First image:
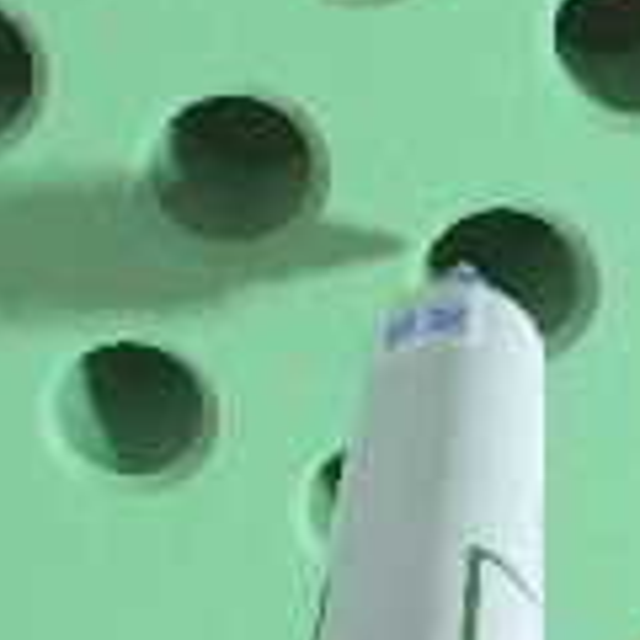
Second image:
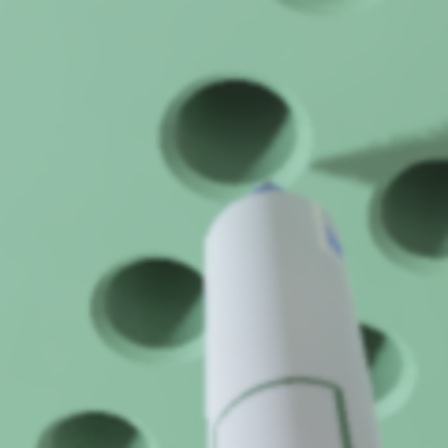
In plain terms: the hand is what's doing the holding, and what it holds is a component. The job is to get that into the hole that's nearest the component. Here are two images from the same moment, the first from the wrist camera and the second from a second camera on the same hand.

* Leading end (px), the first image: (463, 270)
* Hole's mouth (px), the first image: (502, 287)
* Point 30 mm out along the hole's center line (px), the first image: (516, 393)
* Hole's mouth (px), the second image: (235, 138)
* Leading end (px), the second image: (267, 184)
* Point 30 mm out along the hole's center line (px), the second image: (225, 244)
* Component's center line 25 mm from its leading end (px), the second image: (275, 264)
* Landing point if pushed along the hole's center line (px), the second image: (267, 163)
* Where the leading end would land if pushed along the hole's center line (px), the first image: (462, 250)
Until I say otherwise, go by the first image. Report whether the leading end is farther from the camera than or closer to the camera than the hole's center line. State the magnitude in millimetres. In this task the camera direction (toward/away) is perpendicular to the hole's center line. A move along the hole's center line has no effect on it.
4.7 mm closer
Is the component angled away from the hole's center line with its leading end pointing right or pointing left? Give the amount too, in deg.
4° right
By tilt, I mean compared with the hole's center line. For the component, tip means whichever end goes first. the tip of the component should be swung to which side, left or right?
left
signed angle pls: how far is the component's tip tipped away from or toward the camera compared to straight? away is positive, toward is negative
-4°
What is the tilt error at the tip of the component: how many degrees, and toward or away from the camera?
4° toward the camera
